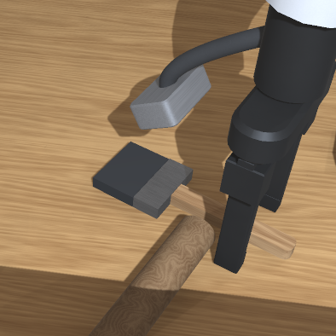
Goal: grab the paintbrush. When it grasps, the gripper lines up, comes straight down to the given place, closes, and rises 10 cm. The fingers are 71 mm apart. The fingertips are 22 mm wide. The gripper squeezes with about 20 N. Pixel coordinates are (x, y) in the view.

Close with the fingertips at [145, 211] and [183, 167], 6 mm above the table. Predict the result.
It's held firmly, and lifts cleanly.
